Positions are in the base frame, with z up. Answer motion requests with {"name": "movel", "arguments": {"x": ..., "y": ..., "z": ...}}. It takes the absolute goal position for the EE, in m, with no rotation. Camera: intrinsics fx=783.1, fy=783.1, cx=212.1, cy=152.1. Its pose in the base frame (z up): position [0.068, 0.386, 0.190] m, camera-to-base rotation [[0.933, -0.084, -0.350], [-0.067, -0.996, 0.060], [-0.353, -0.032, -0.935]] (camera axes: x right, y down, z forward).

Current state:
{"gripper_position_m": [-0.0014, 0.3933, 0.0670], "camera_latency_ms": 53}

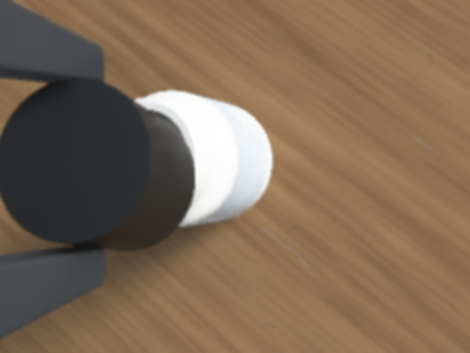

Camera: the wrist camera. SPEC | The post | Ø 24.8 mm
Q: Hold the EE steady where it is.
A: {"name": "movel", "arguments": {"x": -0.0014, "y": 0.3933, "z": 0.0670}}

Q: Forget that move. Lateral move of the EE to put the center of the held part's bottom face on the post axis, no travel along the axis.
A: {"name": "movel", "arguments": {"x": -0.0012, "y": 0.3982, "z": 0.0670}}
